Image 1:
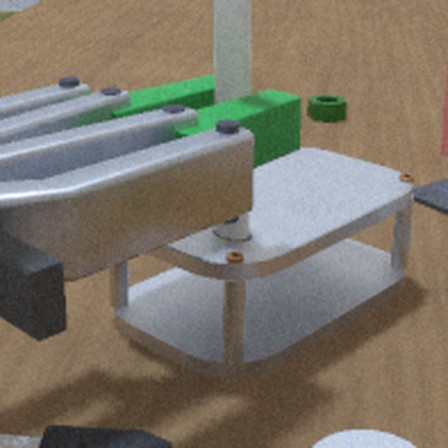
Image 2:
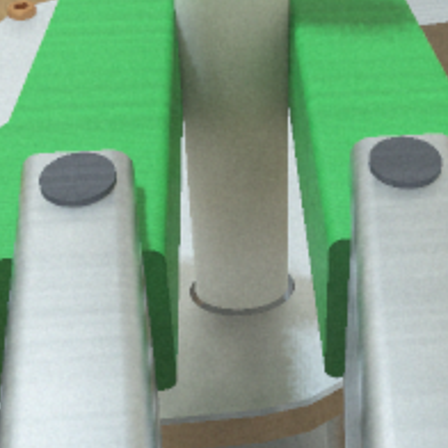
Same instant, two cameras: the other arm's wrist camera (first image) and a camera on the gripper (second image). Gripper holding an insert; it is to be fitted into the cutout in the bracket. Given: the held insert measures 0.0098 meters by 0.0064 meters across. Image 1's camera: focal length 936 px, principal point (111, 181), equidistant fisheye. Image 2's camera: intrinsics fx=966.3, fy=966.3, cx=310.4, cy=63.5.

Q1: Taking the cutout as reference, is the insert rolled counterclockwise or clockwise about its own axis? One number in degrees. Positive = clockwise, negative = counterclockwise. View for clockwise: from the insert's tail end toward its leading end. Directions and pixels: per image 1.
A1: 1.3
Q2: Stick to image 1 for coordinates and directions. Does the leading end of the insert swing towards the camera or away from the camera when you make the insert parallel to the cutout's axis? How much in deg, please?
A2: 0.0°
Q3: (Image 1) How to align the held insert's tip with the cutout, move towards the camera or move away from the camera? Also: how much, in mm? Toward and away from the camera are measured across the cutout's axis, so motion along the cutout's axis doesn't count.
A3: 0 mm
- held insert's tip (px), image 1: (231, 233)
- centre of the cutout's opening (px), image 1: (232, 233)
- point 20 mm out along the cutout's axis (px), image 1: (233, 155)
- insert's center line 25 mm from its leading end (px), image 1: (232, 134)
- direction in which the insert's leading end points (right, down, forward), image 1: [0.04, 0.94, 0.35]
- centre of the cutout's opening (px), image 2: (242, 288)
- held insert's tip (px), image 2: (242, 288)
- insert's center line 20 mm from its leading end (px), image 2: (236, 138)
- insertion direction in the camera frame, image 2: [-0.01, 0.84, 0.54]
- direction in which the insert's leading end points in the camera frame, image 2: [-0.01, 0.84, 0.54]
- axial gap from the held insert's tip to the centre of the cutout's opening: 0 mm
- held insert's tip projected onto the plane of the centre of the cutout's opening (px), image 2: (242, 289)
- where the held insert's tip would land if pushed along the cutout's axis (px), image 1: (231, 234)
